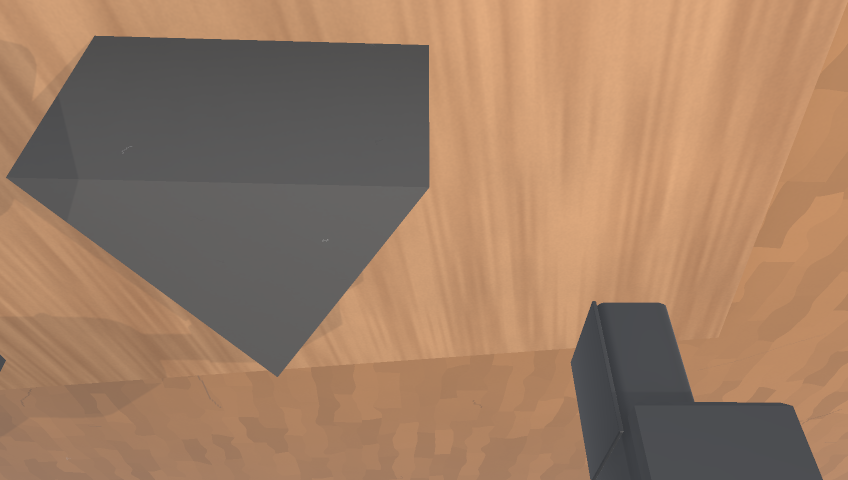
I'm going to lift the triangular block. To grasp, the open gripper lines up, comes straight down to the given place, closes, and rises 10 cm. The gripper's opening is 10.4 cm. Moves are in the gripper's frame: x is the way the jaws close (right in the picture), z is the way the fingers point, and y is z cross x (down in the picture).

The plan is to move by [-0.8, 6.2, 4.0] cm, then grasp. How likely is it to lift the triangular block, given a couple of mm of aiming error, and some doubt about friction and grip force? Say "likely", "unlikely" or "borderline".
unlikely

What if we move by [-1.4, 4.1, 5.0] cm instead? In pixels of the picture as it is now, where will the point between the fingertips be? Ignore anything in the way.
[282, 255]

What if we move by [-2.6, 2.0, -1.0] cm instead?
[151, 433]

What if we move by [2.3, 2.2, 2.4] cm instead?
[417, 293]

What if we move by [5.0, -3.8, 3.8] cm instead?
[573, 16]

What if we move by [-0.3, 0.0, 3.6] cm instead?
[289, 185]

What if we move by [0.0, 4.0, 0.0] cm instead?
[310, 430]
